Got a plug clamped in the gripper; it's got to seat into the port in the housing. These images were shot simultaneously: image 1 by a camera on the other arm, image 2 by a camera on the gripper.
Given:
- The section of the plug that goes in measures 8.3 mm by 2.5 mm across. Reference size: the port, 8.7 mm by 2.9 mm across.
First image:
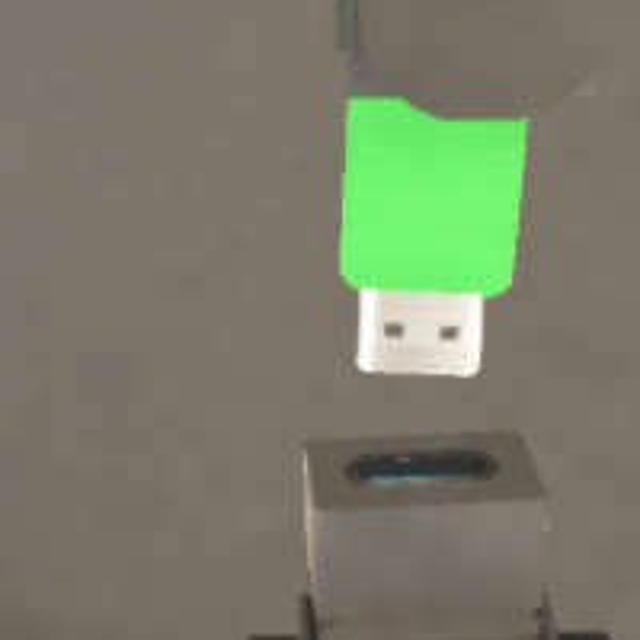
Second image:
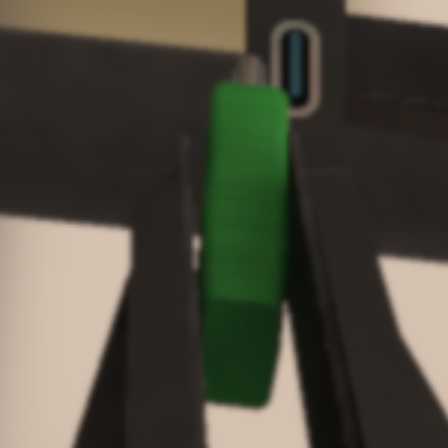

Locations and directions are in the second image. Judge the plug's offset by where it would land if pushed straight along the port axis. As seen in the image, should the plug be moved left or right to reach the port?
Right
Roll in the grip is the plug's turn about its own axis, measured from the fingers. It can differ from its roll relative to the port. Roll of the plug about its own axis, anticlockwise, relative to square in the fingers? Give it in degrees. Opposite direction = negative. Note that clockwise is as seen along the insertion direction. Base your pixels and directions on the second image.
-5
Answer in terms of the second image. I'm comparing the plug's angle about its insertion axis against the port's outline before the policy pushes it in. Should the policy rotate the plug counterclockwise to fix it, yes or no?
Yes.
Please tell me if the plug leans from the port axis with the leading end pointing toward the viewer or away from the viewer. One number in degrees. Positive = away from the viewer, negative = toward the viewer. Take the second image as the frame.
4
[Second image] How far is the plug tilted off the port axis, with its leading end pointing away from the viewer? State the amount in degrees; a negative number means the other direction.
4
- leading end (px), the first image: (417,367)
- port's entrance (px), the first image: (421,468)
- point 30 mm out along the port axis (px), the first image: (421,24)
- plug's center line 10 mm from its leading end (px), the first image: (427,231)
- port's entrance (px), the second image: (295,68)
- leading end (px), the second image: (247,96)
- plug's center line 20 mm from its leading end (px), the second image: (242,231)
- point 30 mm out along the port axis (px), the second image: (284,293)
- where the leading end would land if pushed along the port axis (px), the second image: (250,63)
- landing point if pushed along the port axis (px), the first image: (417,438)
